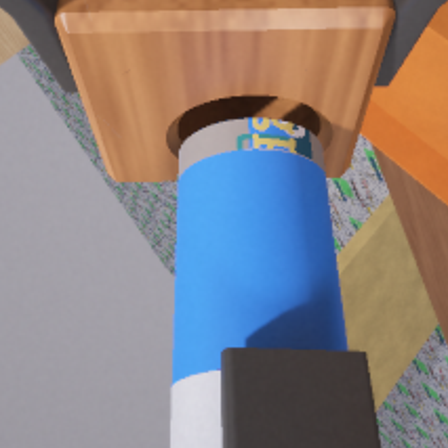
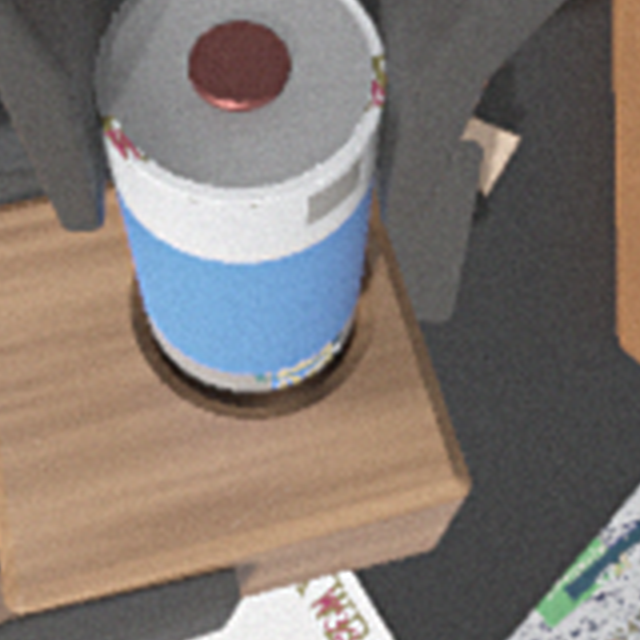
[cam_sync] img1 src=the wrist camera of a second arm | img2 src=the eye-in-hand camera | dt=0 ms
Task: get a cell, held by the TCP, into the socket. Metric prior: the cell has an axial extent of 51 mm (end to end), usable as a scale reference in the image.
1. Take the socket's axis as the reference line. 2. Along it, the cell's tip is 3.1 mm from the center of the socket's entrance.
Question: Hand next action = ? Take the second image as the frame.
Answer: It's lined up and straight, so push it straight in.
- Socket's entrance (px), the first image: [249, 139]
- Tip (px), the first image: [250, 154]
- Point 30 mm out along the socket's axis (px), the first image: [256, 310]
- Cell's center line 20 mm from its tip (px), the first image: [255, 264]
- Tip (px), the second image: [251, 287]
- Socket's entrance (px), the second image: [253, 296]
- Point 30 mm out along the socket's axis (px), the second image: [254, 187]
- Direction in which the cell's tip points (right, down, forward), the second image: [0.02, 0.53, 0.85]
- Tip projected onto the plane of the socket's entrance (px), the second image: [251, 296]
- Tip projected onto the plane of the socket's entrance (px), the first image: [249, 139]
